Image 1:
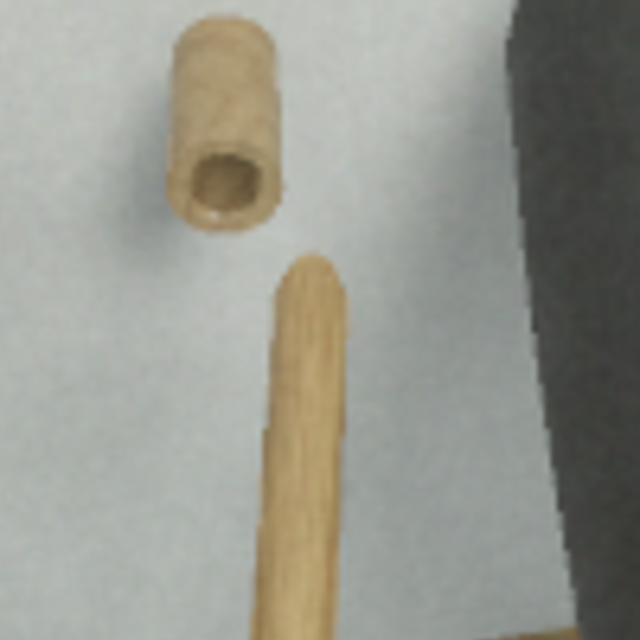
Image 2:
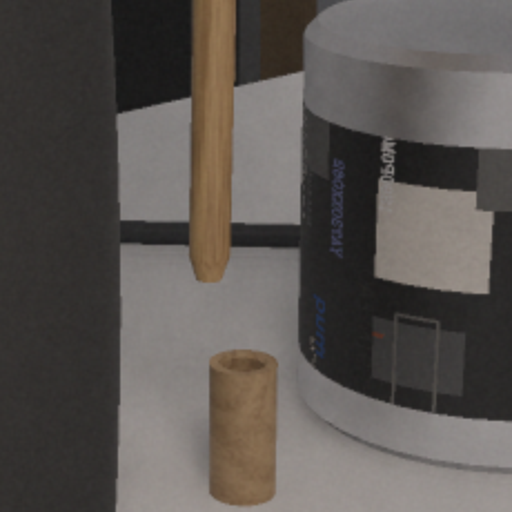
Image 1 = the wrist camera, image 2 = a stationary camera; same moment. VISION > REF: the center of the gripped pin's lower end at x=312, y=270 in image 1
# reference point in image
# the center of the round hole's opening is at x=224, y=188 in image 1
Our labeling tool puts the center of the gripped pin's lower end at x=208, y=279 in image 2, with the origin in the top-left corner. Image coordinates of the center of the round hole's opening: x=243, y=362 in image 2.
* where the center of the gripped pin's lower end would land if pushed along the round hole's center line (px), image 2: x=208, y=376
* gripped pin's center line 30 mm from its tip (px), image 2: x=213, y=60
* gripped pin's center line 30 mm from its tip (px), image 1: x=296, y=572
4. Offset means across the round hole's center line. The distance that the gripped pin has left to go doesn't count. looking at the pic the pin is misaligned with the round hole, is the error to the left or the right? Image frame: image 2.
to the left
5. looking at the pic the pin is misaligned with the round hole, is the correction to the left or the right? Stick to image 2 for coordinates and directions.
to the right
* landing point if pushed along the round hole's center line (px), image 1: x=306, y=164
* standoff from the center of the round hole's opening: 14 mm
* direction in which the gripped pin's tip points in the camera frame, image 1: [0.06, -0.81, 0.59]
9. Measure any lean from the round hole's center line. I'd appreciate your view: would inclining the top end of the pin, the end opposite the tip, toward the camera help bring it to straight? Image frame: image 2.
Yes
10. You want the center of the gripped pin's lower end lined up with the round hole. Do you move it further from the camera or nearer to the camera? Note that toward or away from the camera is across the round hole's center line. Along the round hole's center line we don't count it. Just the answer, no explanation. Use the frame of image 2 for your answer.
further
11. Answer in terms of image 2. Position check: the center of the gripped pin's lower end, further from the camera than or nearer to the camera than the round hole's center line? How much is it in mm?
nearer, 5 mm
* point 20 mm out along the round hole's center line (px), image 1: x=223, y=340
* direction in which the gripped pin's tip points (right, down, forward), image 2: [0.02, 0.96, 0.26]
